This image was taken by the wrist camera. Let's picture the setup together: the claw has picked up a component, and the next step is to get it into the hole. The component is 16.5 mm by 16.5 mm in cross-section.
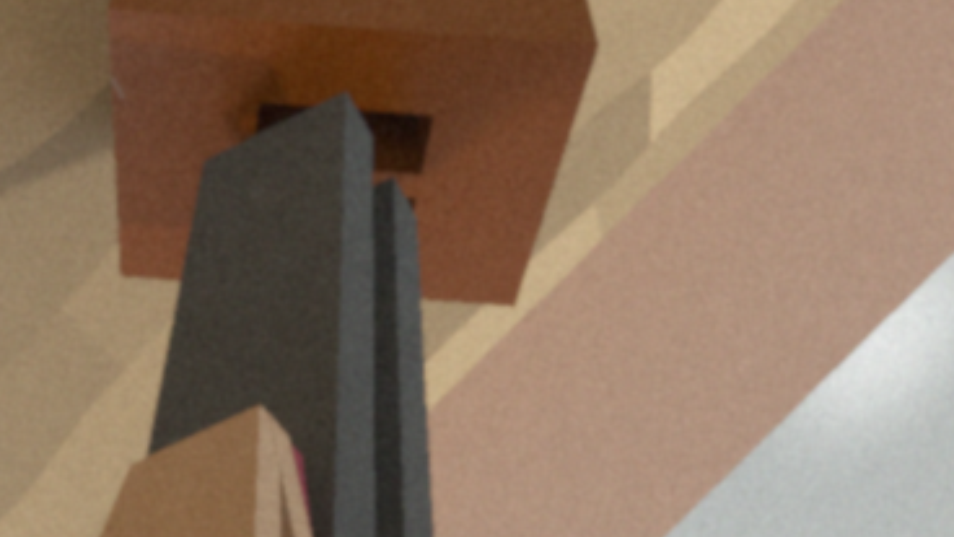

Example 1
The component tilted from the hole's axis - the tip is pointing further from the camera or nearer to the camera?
Further
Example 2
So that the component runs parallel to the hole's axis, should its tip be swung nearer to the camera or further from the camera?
Nearer
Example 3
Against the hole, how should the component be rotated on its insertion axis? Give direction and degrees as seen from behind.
Clockwise 34°
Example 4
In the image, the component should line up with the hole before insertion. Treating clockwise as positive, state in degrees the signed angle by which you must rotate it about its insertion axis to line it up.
+34°
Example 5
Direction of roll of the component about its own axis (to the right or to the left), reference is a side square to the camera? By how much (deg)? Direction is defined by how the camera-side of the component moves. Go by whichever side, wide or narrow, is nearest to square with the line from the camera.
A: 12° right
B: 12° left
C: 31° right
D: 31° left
D
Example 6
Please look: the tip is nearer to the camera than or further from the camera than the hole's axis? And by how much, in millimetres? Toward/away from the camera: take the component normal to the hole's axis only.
Nearer, 2.8 mm
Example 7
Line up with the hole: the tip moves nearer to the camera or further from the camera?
Further
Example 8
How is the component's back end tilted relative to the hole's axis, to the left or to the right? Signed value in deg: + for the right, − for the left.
-1
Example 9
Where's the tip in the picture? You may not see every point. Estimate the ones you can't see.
(311, 184)
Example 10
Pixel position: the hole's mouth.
(335, 180)
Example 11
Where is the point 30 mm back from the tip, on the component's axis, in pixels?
(299, 372)
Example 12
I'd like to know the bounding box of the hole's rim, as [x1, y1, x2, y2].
[248, 102, 430, 250]
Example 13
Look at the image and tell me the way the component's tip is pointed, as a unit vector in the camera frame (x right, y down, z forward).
[0.09, -0.69, 0.71]
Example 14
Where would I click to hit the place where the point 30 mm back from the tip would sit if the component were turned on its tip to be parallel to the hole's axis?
(303, 397)
